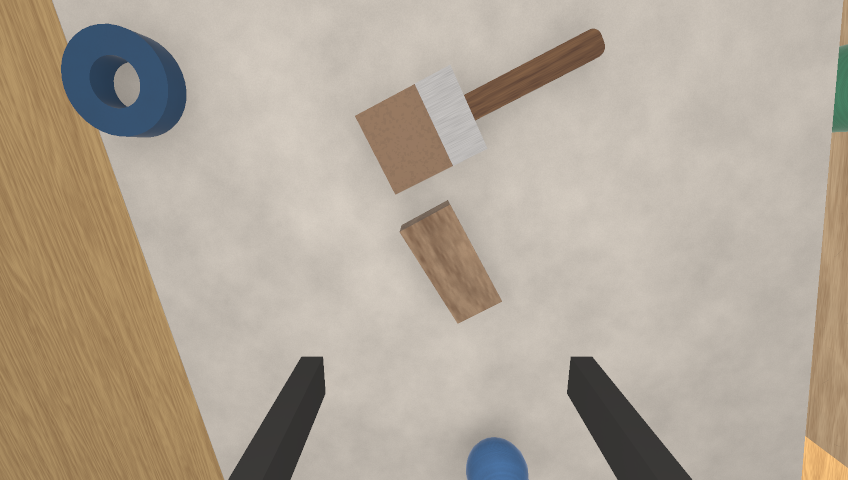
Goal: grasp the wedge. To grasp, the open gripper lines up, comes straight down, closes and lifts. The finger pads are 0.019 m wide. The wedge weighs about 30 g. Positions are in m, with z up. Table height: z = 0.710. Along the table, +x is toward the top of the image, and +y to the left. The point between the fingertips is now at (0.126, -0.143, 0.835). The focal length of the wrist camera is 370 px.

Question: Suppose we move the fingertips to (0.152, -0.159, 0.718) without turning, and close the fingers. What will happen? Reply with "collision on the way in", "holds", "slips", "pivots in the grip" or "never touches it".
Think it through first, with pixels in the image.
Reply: Open fingertips: (385, 251) and (533, 251)
Their height above the table: 0.008 m
Way in: clear.
The fingers overlap it by 0.014 m from their tips.
Width at the pads: 0.050 m
Once gripped, the pads press on it about 10° from head-on.
Weight: about 30 g
Center of mass: (446, 253), 0.003 m horizontally from the middle of where it's gripped
The pads can hold that.
Answer: holds
